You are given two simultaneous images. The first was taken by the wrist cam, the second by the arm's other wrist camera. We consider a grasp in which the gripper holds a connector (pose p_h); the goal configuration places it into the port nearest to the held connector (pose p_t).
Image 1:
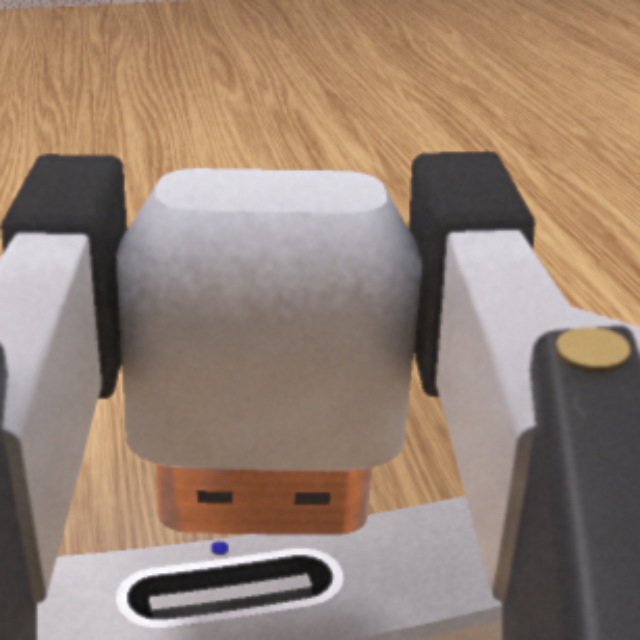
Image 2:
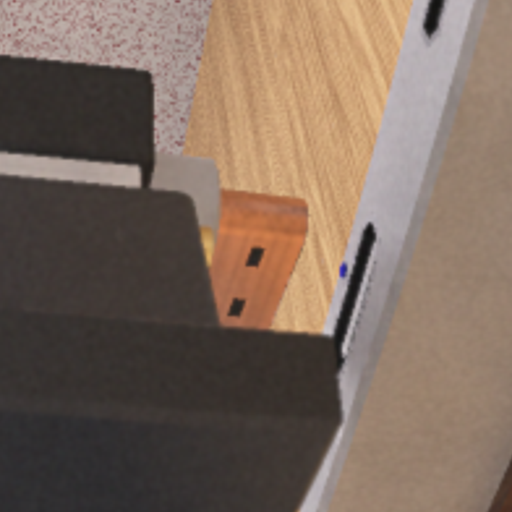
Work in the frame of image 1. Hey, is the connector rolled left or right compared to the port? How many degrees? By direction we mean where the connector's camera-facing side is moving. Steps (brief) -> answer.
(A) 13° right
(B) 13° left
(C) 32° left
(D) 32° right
Across its tip, its midline runs from (158, 512) to (366, 515)
Matched to the port, that would run from (159, 527) to (362, 501)
So it's rolled about 13° left
Final answer: B
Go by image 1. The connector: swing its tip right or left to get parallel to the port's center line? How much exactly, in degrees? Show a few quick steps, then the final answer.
Tip at (262, 515)
30 mm back along its center line: (269, 264)
If it were straight, that would be at (260, 265)
The difference has a component of 8.9 px right
At about 11.19 px/mm, that's 8.9 / 11.19 = 0.8 mm
Its back end leans asin(0.8 / 30) = 2° that way, so its tip points left
Final answer: right, 2°
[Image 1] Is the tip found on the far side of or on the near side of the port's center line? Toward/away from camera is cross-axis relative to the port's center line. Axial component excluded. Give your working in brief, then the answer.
Image 1: tip at (262, 515), port at (230, 587)
Image 2: tip at (285, 267), port at (353, 300)
Let g be the gap along the axis, d the offset away from image 1's camera, and s the offset to the right in image 1
s ≈ 3.5 mm
In image 1 it looks 7.6 mm out along the axis: 0.7 g + 0.72 d - 0.02 s = 7.6
In image 2 it looks 8.6 mm out along the axis: 0.96 g + 0.19 d - 0.21 s = 8.6
Solving: g = 9.4 mm, d = 1.5 mm
Final answer: far side
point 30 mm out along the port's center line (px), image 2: (114, 280)
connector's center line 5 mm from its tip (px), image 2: (245, 262)
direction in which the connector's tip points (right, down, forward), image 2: [0.99, 0.12, 0.11]
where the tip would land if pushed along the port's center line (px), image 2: (359, 273)
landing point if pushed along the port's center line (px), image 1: (263, 577)
